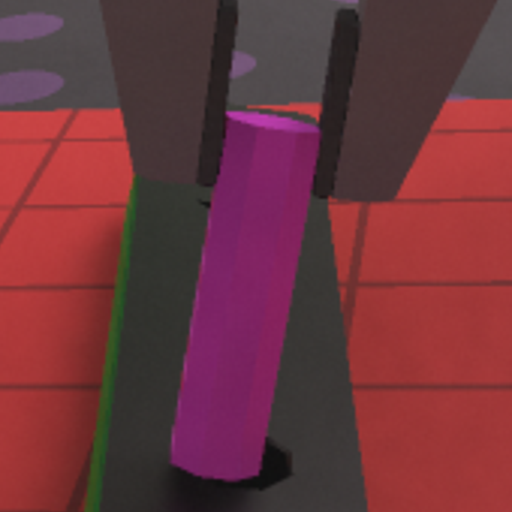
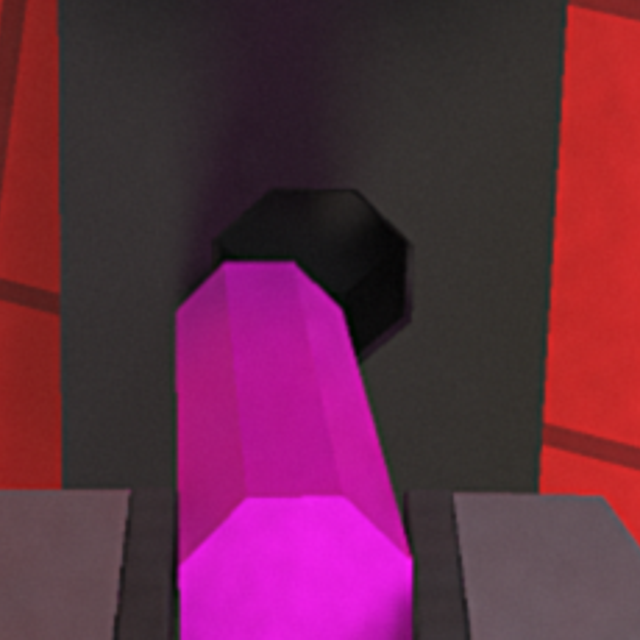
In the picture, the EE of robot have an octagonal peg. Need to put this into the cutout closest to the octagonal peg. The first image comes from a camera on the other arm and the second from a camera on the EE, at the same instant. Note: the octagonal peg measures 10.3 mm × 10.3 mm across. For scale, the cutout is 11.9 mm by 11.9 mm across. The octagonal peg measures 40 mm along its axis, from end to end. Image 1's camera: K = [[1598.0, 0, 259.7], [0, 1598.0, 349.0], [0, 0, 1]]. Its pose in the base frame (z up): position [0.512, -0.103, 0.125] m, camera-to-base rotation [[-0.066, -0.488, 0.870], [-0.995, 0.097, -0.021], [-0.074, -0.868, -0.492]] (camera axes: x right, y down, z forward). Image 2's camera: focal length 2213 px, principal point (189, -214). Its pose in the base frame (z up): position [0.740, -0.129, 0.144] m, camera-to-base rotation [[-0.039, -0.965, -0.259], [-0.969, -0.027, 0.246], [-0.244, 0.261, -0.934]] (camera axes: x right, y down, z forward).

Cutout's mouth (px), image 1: (239, 458)
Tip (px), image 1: (213, 462)
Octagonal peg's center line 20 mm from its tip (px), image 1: (242, 299)
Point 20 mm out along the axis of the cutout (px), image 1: (261, 312)
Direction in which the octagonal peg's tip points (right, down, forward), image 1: [-0.17, 0.95, 0.27]
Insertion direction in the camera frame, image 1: [-0.13, 0.86, 0.49]
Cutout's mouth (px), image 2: (312, 281)
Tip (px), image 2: (259, 344)
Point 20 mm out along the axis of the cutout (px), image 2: (316, 460)
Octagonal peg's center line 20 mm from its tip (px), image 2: (274, 453)
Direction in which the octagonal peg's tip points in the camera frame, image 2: [-0.01, -0.04, 1.00]
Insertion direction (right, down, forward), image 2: [0.04, -0.27, 0.96]
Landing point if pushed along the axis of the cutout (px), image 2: (259, 332)
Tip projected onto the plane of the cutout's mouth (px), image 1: (212, 472)
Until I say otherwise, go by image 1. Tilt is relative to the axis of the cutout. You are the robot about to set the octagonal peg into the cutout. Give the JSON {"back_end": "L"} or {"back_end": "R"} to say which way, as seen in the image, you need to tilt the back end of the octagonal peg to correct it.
{"back_end": "L"}
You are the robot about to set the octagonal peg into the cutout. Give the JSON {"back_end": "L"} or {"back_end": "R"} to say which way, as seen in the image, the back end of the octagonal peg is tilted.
{"back_end": "R"}
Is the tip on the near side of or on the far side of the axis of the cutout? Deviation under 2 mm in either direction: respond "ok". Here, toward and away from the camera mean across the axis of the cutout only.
Near side
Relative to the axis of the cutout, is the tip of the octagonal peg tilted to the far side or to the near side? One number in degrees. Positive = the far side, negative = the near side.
-14
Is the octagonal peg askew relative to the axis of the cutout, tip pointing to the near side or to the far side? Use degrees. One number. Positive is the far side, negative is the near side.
-14
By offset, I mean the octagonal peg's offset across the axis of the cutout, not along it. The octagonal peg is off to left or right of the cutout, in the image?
Left
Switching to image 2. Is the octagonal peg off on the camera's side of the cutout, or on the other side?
the other side
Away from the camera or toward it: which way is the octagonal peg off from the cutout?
away
